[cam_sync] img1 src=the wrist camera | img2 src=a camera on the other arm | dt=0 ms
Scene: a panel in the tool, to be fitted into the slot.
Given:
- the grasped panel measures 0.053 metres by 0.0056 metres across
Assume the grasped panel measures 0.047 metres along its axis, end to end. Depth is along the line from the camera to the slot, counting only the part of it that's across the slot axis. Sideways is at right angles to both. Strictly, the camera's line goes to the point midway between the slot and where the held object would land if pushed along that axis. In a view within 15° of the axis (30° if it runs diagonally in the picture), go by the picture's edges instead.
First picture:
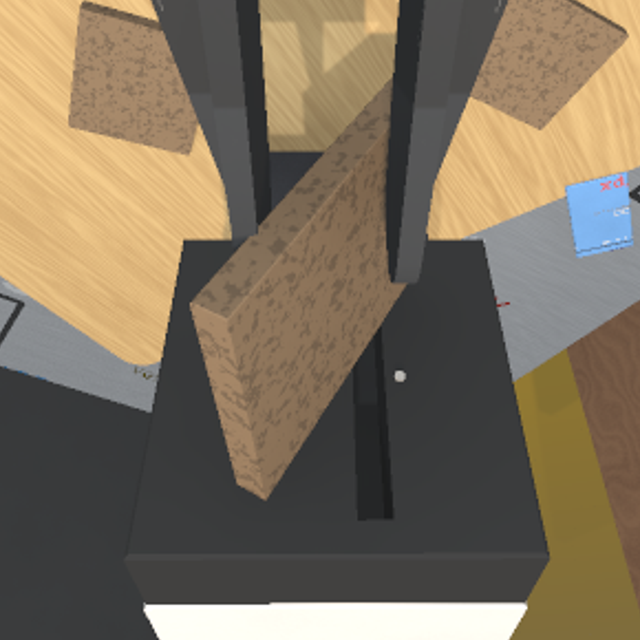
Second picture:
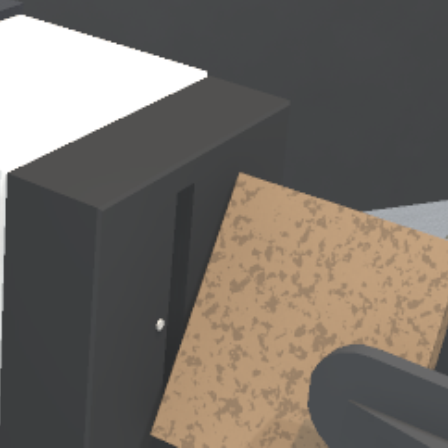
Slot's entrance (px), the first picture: (368, 376)
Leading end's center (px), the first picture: (333, 370)
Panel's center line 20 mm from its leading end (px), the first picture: (329, 302)
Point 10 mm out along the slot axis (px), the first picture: (371, 344)
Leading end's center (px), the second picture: (200, 302)
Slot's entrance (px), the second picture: (176, 312)
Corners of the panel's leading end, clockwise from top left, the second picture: (239, 172), (249, 176), (162, 434), (149, 434)
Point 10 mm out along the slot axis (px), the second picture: (219, 330)
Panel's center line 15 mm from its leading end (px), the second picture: (267, 328)
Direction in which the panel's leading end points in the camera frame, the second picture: [-0.86, -0.22, 0.47]
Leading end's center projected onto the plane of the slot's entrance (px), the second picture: (194, 299)
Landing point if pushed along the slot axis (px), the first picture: (333, 375)

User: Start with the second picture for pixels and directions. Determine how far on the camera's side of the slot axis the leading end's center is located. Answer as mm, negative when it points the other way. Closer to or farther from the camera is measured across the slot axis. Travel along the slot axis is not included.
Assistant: -5.5

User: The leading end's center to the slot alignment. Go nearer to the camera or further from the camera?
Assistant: Nearer

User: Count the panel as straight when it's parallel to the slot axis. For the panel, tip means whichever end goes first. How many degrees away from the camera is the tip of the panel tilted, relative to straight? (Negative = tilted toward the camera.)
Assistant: -1.7°

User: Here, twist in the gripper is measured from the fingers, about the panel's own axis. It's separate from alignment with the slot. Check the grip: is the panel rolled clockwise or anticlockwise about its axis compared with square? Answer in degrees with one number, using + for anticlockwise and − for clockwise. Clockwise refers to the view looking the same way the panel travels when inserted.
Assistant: -30.5

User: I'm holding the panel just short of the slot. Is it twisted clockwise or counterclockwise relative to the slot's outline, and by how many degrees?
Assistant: Clockwise, 30.5 degrees.

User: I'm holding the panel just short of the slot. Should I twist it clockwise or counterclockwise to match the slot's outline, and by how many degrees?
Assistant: Counterclockwise, 30.5 degrees.

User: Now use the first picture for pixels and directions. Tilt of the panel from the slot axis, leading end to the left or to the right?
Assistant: Right

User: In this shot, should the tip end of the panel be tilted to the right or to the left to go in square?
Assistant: It should be tilted to the left.
